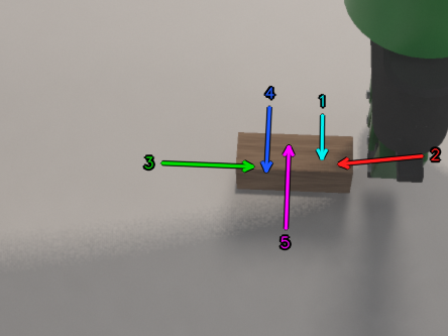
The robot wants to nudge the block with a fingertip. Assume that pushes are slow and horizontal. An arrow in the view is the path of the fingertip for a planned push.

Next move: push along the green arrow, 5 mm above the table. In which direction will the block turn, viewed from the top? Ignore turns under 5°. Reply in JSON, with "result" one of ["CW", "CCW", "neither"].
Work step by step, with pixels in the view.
The push goes from (162, 163) to (252, 166).
In the view, it goes mostly right.
The center of mass is at (294, 162). Projected to the push's height, it's at (293, 168).
The push's line passes through the center of mass.
Pushing right, through the center of mass, slides it with almost no turn.
Answer: {"result": "neither"}
